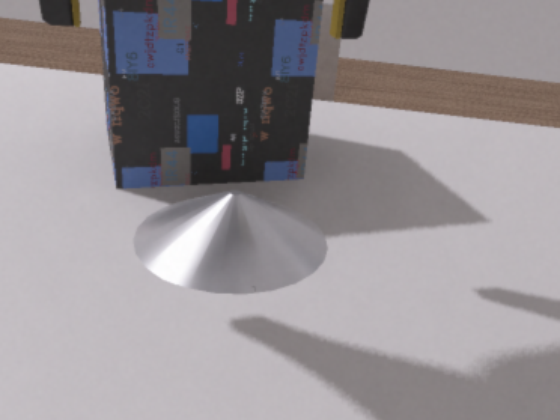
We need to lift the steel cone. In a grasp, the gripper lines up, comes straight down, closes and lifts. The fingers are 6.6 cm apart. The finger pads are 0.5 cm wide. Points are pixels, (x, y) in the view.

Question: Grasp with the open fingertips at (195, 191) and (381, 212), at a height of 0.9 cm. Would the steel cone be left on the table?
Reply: Yes
